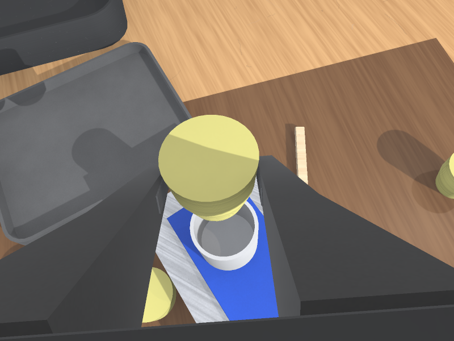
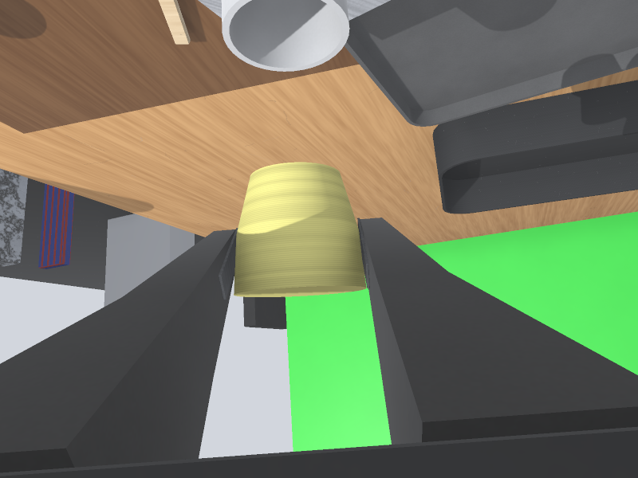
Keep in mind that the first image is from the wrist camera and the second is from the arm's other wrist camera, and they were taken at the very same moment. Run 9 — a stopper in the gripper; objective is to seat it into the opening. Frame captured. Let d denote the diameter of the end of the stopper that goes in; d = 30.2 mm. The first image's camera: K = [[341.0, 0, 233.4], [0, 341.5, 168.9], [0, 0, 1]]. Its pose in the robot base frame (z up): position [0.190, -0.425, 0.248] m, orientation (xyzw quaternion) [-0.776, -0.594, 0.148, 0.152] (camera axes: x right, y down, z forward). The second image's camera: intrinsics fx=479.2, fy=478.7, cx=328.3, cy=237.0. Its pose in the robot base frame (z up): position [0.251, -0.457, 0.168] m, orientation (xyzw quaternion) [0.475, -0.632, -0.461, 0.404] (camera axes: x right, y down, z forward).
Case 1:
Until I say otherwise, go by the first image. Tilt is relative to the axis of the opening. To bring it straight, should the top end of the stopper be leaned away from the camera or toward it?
Lean it 4 degrees toward the camera.

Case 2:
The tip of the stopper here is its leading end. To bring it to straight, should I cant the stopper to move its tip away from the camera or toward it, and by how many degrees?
Tip away from the camera, 4°

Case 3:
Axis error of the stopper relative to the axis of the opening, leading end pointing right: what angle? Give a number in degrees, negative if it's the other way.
-2

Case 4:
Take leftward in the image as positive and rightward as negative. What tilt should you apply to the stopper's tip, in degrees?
-2°

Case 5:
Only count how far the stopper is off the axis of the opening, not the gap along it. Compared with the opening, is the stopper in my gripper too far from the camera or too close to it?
It's too far from the camera.

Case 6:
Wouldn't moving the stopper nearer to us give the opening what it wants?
Yes
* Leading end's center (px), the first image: (216, 193)
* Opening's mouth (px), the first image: (224, 225)
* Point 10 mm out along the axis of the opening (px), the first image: (222, 219)
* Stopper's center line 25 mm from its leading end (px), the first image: (209, 161)
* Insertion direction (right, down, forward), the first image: [0.05, 0.41, 0.91]
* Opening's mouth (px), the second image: (286, 34)
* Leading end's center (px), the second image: (295, 177)
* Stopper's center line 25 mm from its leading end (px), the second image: (299, 275)
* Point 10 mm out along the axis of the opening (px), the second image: (288, 66)
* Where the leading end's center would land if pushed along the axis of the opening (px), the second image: (287, 38)
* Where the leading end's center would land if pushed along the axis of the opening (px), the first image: (223, 221)
